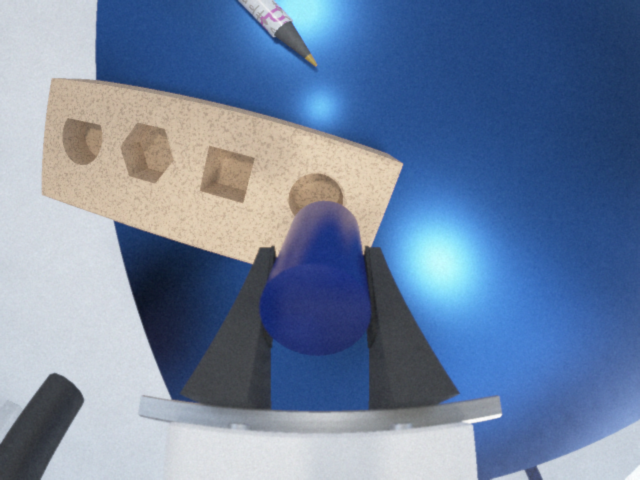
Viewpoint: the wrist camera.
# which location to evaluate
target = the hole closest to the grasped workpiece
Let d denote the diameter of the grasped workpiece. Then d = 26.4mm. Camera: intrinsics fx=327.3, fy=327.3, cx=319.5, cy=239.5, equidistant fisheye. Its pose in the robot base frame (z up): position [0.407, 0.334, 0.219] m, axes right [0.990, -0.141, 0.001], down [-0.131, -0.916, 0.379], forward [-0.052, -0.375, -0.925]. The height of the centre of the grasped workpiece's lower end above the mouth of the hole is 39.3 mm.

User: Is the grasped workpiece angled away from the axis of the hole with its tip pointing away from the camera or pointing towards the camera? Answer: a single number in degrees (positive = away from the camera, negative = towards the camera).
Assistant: 0
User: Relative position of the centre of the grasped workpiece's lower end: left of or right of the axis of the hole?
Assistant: Right
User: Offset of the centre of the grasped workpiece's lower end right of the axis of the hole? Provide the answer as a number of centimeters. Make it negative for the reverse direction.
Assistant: 0.39
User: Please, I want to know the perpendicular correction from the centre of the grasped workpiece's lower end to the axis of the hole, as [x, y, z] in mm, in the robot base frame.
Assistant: [-3.5, 2.9, 0.0]
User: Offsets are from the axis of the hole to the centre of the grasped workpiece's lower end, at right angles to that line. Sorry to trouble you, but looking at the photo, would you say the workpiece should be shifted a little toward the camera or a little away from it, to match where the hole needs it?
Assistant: toward
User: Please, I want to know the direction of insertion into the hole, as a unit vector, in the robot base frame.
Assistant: [0.00, 0.00, -1.00]
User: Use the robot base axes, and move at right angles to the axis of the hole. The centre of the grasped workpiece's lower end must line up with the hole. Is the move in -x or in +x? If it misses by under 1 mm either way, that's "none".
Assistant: -x
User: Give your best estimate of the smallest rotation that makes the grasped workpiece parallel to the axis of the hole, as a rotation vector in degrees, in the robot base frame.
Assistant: [1, 3, 0]
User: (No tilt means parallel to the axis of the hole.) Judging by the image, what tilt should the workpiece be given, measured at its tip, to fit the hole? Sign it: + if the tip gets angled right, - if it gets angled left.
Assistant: -4°
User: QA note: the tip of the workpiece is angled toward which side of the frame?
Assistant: Right
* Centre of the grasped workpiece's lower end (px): (324, 234)
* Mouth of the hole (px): (315, 200)
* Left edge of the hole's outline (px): (288, 200)
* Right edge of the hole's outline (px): (343, 200)
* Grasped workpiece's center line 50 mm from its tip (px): (315, 308)
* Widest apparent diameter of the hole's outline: 55 px
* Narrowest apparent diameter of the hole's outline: 53 px
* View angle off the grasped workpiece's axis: 21°
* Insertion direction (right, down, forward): [0.00, -0.38, 0.93]
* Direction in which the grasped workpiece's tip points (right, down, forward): [0.06, -0.37, 0.93]
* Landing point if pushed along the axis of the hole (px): (323, 205)
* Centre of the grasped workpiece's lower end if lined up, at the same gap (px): (314, 228)
